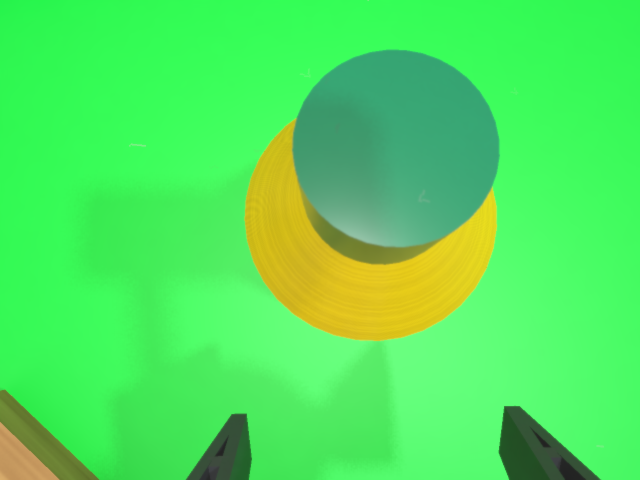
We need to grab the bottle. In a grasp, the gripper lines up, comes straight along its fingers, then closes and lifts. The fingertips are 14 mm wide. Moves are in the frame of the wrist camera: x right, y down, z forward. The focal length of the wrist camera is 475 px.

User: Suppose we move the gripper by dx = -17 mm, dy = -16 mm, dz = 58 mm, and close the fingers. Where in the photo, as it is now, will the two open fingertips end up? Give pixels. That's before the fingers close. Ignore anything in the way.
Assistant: [227, 328] and [395, 322]

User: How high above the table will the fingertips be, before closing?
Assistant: 23 mm

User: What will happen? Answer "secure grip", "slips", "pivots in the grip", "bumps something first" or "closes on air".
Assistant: bumps something first

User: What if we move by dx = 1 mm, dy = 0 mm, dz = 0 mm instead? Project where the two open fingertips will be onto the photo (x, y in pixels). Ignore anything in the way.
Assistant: [254, 436] and [506, 429]

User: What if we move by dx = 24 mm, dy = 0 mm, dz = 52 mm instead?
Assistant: [337, 376] and [512, 371]

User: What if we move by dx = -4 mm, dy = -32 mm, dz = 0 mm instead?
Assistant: [233, 306] and [484, 298]
